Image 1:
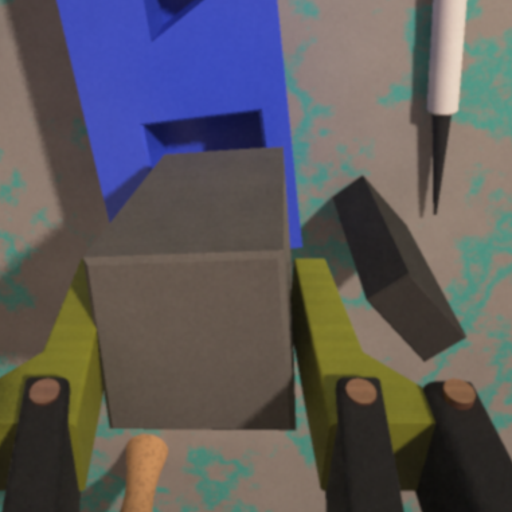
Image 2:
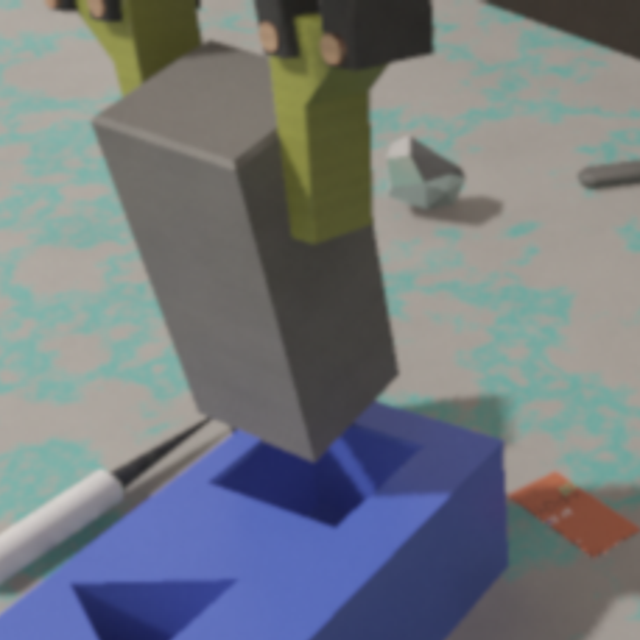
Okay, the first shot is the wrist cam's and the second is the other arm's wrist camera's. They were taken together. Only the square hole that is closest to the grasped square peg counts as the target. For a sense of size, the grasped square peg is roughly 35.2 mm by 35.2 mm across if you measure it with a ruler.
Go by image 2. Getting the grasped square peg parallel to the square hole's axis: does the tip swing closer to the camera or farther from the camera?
closer

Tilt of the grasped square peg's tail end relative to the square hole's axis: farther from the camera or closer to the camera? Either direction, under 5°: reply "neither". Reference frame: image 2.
closer

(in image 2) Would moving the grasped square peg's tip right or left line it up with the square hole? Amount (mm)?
1.0 mm right

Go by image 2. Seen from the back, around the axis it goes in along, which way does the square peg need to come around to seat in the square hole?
Counterclockwise

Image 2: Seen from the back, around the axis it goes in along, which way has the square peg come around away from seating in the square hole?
Clockwise

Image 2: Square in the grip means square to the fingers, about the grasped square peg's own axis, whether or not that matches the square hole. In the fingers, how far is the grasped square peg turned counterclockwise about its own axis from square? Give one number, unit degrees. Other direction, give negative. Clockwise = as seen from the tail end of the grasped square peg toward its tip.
6

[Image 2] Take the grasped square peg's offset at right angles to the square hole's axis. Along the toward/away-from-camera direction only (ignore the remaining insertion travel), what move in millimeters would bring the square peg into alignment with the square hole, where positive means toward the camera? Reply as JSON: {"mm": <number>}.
{"mm": 7.7}

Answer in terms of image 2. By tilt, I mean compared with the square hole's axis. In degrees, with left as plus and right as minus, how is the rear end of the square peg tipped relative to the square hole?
+3°

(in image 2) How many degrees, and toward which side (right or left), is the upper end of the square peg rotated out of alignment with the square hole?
3° to the left

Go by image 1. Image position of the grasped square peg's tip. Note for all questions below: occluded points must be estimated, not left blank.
[228, 206]

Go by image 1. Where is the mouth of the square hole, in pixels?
[208, 172]

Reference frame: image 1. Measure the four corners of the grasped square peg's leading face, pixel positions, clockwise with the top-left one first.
[168, 156], [279, 149], [287, 254], [180, 258]

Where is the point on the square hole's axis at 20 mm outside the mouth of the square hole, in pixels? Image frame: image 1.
[205, 201]

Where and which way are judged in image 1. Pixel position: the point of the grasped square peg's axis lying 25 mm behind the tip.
[219, 238]

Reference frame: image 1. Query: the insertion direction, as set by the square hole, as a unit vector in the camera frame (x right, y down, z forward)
[0.06, -0.37, 0.93]

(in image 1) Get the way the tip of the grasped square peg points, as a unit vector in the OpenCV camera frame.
[0.13, -0.24, 0.96]

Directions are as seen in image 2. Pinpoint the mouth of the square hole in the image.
[317, 463]

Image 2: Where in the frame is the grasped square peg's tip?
[301, 397]

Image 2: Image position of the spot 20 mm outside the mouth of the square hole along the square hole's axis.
[305, 395]

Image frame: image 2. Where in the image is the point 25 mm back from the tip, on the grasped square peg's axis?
[278, 312]

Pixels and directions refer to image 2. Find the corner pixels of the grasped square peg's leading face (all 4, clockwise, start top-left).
[205, 415], [289, 338], [394, 379], [314, 461]

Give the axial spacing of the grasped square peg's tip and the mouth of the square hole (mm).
14.9

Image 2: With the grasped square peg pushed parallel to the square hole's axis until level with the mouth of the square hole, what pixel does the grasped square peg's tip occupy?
[310, 447]

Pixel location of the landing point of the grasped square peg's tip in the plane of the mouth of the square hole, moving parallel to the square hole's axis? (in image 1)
[229, 184]
